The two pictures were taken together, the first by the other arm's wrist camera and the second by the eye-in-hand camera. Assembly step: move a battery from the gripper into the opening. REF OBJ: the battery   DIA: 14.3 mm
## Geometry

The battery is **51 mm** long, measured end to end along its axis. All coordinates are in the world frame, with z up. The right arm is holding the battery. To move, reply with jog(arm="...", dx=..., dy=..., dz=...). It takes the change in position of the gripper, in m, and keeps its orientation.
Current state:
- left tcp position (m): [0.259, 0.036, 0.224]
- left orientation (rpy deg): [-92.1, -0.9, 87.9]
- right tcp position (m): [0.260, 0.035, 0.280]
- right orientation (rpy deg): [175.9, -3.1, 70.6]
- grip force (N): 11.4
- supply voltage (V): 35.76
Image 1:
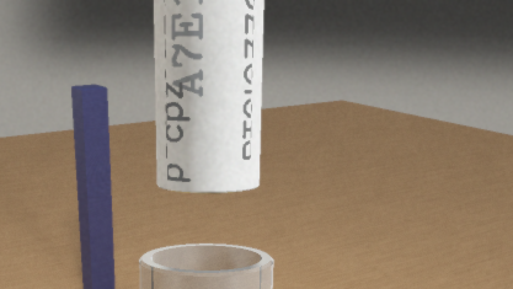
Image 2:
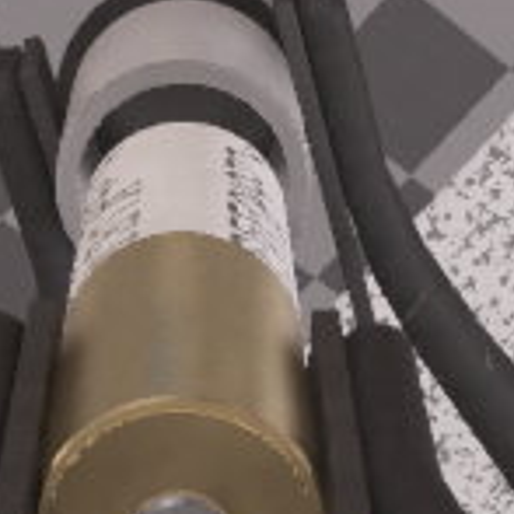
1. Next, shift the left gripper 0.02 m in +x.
jog(arm="left", dx=0.020, dy=0.000, dz=0.000)
